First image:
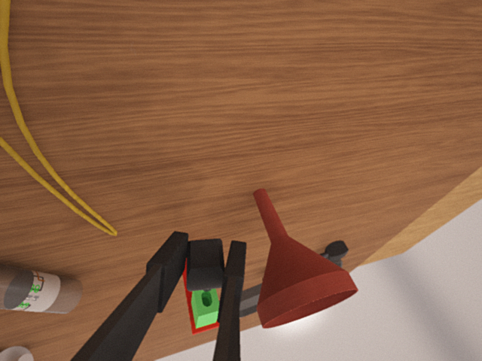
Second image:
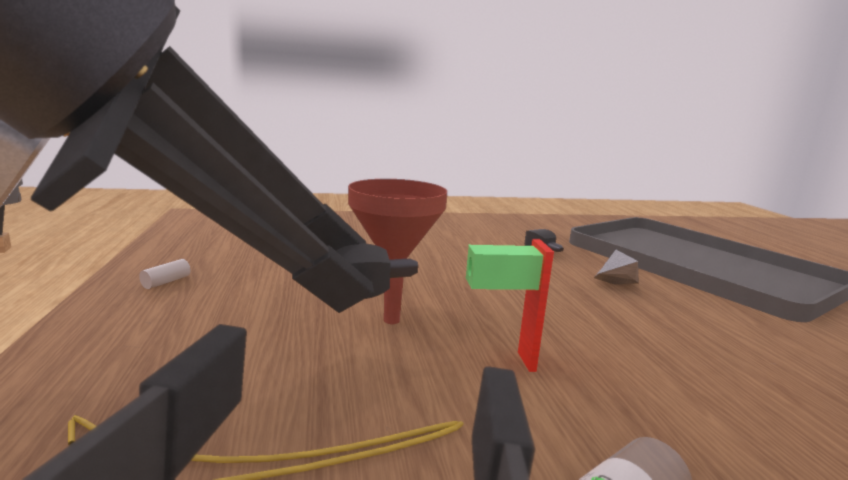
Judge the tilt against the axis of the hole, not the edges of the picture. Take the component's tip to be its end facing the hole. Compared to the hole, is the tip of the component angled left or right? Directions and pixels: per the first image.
Right.
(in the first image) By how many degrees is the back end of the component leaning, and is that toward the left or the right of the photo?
6°, toward the left.
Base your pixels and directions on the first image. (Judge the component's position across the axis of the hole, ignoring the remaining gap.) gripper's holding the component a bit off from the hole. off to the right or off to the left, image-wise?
to the left
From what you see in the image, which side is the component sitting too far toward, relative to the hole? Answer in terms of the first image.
The left
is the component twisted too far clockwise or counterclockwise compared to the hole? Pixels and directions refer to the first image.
clockwise
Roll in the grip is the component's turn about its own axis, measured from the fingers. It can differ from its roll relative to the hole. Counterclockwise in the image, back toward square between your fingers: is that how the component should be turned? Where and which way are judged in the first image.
No
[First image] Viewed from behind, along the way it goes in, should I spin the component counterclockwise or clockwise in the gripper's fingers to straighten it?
clockwise
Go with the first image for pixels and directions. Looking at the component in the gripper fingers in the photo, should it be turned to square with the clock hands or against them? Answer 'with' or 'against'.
with
